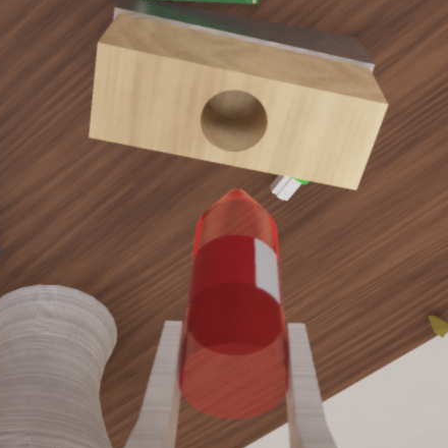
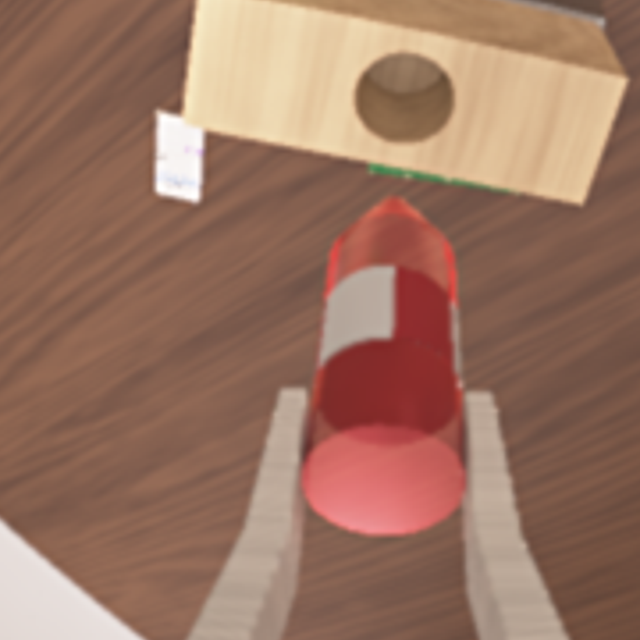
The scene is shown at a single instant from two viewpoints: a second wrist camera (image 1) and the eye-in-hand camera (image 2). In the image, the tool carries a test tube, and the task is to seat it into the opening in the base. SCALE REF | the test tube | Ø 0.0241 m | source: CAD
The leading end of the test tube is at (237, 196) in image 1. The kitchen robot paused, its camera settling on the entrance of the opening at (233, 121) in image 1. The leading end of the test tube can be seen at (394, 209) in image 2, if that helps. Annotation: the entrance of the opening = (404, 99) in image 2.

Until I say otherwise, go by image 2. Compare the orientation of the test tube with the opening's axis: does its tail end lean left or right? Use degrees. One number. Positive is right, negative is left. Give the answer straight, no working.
0
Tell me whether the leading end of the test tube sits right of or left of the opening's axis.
left
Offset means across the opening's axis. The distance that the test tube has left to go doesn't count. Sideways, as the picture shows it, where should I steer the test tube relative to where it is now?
Further right
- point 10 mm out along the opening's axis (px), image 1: (233, 132)
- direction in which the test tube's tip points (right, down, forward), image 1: [0.01, -0.53, 0.85]
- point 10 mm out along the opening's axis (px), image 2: (404, 115)
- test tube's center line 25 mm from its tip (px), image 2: (391, 276)
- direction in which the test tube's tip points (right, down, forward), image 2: [0.02, -0.52, 0.85]
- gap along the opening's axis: 5.81 cm
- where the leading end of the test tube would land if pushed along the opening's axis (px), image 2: (396, 97)
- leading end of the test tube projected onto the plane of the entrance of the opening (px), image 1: (239, 123)
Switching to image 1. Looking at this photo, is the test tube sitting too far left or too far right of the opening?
It's sitting too far right.
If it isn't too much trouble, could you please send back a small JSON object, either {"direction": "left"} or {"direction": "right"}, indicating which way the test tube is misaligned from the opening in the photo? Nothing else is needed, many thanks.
{"direction": "right"}
